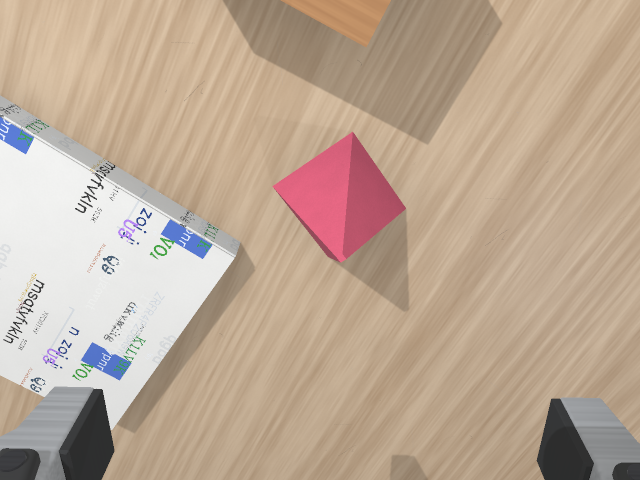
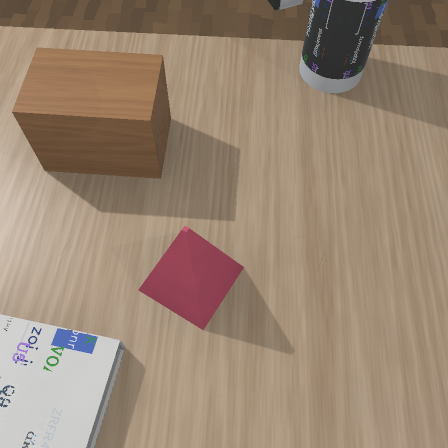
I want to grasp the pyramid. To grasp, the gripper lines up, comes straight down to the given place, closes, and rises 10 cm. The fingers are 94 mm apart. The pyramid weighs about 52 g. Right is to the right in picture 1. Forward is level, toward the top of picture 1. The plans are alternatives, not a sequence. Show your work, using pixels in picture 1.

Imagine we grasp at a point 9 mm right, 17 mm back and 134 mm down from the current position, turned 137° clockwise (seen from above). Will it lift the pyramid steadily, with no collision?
Open fingertips: (273, 295) and (434, 165)
Their height above the table: 44 mm
Way in: clear.
The fingers overlap it by 23 mm from their tips.
Width at the pads: 20 mm
Once gripped, the pads press on it about 20° from head-on.
Weight: about 52 g
Center of mass: (340, 211), 1 mm horizontally from the middle of where it's gripped
The pads can hold that.
Answer: Yes

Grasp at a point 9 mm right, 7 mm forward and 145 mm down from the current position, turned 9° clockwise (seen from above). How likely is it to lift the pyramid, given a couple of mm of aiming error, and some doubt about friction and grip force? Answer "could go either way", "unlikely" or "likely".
Open fingertips: (244, 158) and (454, 192)
Their height above the table: 33 mm
Way in: clear.
The fingers overlap it by 8 mm from their tips.
They meet a corner or a slope.
That's too steep for friction to hold.
Answer: unlikely

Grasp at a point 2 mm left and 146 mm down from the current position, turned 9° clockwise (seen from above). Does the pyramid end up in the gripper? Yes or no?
Open fingertips: (221, 170) and (428, 204)
Their height above the table: 31 mm
Way in: clear.
The fingers overlap it by 25 mm from their tips.
They meet a corner or a slope.
That's too steep for friction to hold.
Answer: No
